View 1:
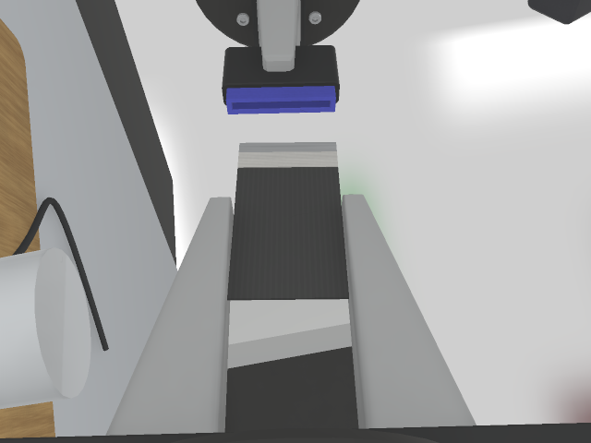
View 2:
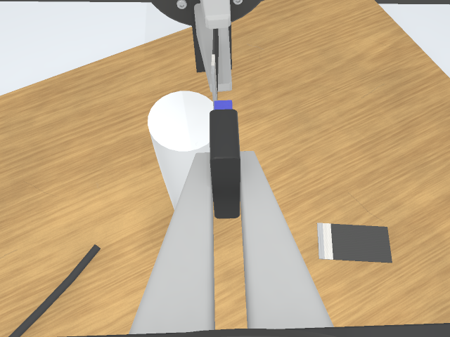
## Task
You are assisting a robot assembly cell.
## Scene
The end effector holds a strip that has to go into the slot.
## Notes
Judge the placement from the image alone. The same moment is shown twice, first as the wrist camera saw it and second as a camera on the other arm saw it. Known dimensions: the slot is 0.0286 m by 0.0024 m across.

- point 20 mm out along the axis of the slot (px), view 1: (282, 152)
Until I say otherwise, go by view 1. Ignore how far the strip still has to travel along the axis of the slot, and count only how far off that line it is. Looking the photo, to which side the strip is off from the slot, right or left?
Right
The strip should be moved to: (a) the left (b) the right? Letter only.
a
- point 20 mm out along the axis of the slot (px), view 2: (222, 92)
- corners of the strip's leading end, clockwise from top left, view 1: (239, 142), (335, 141), (335, 144), (240, 145)
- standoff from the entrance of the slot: 13.1 mm
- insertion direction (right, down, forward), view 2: [0.03, 0.81, -0.59]
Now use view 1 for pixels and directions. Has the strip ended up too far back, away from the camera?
Yes
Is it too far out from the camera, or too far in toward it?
Too far out from the camera, 3.1 mm.
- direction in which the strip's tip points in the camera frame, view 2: [0.00, 0.80, -0.60]
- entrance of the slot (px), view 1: (281, 105)
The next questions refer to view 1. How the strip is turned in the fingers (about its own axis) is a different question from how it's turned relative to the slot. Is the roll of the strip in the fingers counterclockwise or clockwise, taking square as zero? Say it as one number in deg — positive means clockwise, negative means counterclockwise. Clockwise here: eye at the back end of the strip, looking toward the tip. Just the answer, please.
0
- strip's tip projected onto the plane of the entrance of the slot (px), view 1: (287, 113)
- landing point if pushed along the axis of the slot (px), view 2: (215, 130)
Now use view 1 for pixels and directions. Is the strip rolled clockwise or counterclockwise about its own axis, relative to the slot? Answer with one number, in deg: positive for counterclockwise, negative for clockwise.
0
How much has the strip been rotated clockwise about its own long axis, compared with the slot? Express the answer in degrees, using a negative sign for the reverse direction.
0
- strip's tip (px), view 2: (214, 102)
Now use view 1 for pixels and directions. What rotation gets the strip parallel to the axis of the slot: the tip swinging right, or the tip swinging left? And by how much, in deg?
left, 1°
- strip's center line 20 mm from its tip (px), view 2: (215, 66)
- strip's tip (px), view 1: (287, 143)
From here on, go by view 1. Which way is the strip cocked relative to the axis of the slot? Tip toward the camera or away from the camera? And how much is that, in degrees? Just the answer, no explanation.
away, 2°
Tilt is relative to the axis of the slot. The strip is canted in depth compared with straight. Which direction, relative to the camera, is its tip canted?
Away from the camera
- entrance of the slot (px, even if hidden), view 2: (224, 133)
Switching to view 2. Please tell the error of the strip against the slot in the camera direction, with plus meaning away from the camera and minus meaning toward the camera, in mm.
-1.6 mm
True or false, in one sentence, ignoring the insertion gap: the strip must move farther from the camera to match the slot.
True, it must move farther from the camera.
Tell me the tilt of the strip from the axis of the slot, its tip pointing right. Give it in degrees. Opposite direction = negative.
-2
